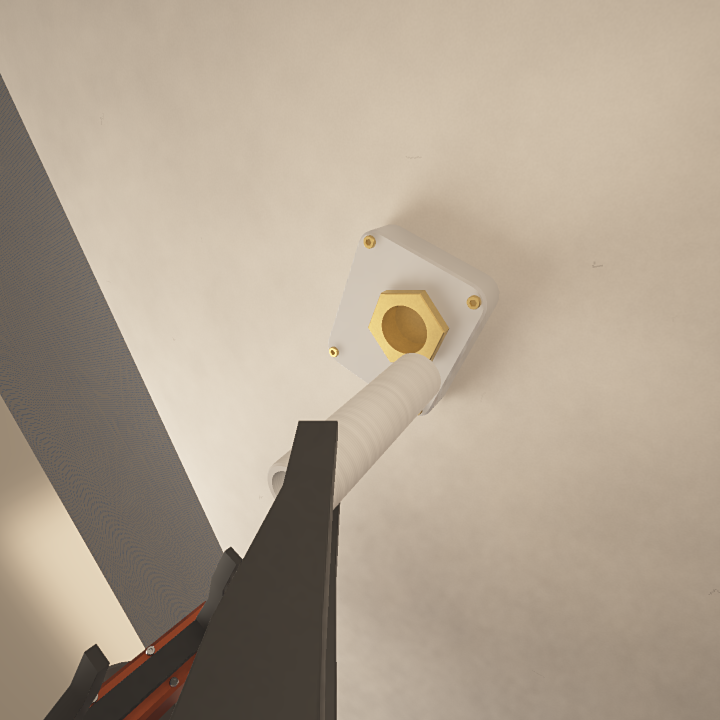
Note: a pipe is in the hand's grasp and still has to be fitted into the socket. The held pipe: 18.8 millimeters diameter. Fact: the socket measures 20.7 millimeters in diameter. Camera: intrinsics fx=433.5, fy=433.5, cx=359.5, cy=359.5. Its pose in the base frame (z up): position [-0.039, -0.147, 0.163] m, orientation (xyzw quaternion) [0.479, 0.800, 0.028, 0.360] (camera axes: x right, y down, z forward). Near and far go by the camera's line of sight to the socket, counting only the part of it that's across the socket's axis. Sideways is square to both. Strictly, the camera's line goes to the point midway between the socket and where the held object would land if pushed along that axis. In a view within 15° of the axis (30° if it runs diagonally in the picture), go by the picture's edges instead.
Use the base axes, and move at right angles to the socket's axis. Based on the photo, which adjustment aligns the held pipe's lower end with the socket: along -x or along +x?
-x
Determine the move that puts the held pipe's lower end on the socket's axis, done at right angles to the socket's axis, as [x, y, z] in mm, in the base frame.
[-3.1, -17.0, 0.0]
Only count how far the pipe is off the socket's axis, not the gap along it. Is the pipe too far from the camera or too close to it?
Too close to the camera, by 3 mm.
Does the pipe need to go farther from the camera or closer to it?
Farther from the camera, by 3 mm.
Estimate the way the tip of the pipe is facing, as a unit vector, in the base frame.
[-0.01, -0.01, -1.00]
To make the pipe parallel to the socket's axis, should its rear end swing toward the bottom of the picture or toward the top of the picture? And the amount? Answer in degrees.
up, 1 degree
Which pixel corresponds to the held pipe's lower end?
(416, 376)
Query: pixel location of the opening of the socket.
(403, 330)
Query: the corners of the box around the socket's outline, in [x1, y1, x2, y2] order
[381, 305, 427, 353]
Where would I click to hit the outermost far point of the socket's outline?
(388, 343)
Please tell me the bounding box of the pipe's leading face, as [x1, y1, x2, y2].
[394, 353, 440, 399]
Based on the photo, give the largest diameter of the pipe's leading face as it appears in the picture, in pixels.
52 px
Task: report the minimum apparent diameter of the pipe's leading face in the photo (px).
40 px
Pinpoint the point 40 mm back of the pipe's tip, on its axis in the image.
(357, 434)
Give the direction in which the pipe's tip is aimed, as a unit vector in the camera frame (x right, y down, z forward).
[0.54, -0.40, 0.74]
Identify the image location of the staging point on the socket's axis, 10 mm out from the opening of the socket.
(391, 338)
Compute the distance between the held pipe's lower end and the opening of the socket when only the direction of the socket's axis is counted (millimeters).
17 mm
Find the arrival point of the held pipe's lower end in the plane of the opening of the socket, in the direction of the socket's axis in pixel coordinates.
(436, 358)
